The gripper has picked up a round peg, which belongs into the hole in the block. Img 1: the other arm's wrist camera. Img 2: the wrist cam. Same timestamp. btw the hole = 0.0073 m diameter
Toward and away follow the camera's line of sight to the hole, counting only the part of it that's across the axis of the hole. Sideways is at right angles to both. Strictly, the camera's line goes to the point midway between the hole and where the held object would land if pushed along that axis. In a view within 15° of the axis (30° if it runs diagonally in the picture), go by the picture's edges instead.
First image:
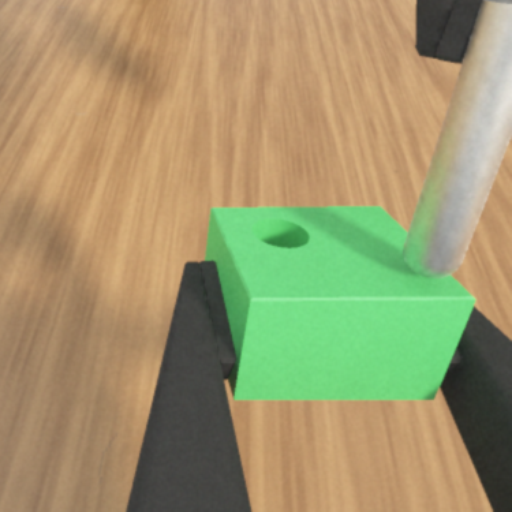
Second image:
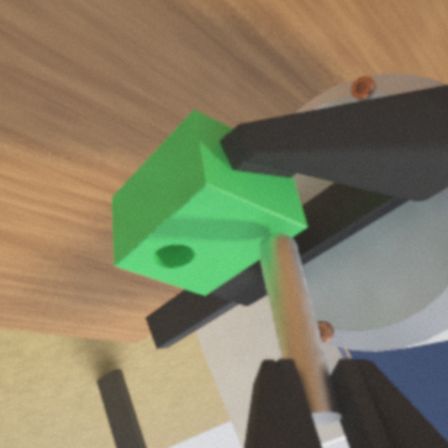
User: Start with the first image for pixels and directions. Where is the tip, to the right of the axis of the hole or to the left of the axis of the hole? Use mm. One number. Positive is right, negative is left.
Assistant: +16

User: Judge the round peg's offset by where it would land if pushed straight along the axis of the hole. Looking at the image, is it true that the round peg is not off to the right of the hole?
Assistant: No

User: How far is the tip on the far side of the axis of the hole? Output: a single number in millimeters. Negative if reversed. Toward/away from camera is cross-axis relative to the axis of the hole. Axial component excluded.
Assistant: -2

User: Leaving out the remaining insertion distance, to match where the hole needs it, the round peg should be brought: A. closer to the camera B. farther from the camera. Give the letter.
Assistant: B
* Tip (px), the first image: [425, 273]
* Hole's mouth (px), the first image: [280, 232]
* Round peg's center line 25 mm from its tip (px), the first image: [501, 57]
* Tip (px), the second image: [274, 235]
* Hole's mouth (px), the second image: [173, 256]
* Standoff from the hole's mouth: 1 mm
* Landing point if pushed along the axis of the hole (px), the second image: [273, 232]
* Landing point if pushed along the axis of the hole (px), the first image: [423, 277]
